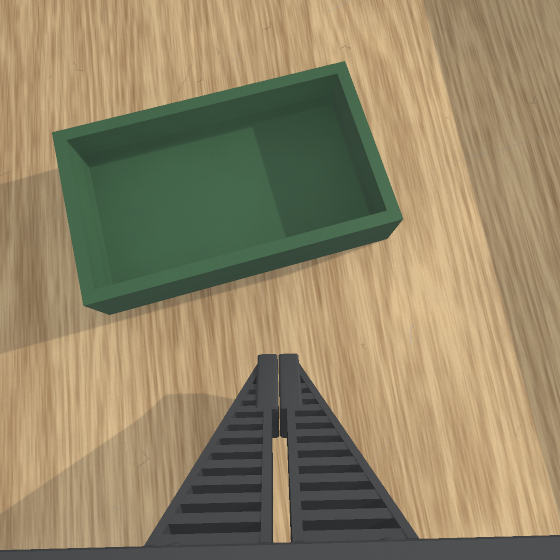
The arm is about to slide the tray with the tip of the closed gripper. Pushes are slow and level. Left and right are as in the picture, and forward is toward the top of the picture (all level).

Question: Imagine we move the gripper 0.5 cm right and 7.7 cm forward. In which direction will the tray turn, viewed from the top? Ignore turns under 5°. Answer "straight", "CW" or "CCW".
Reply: CCW
